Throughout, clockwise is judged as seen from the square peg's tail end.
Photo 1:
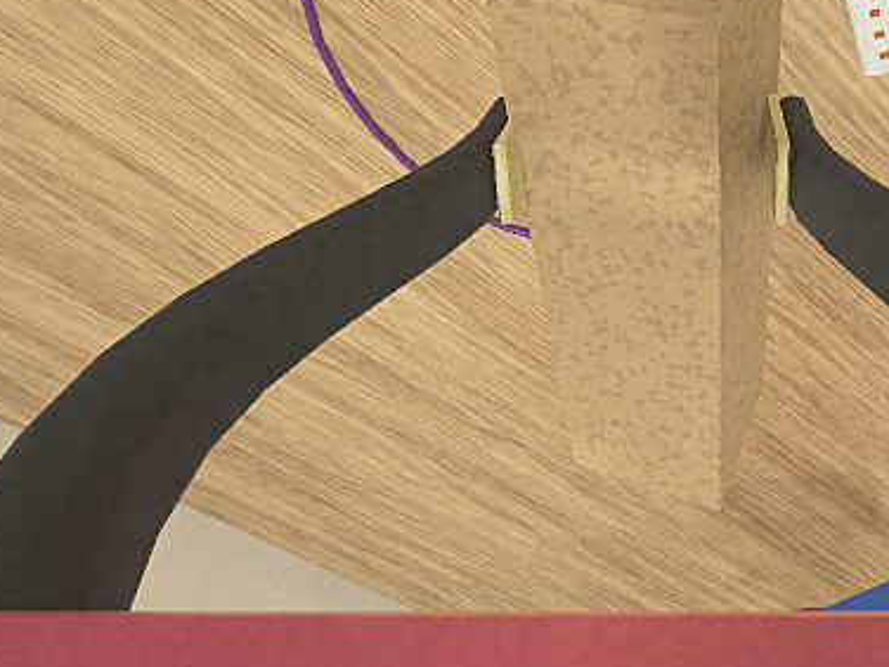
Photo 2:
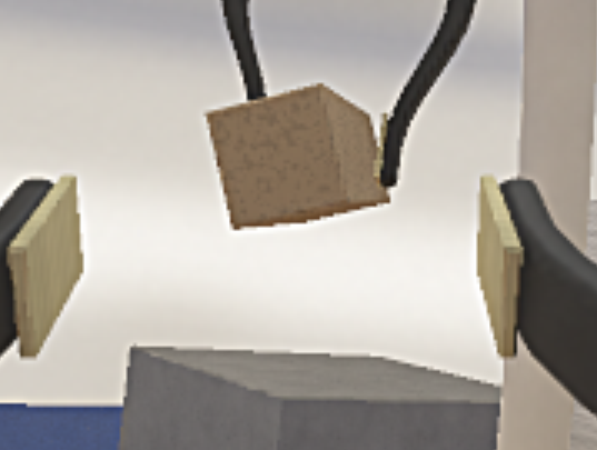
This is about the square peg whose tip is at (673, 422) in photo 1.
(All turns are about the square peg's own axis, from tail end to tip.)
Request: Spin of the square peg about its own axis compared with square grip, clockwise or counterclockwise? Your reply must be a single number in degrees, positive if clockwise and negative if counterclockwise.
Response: 19
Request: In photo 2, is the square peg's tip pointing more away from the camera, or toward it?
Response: Toward
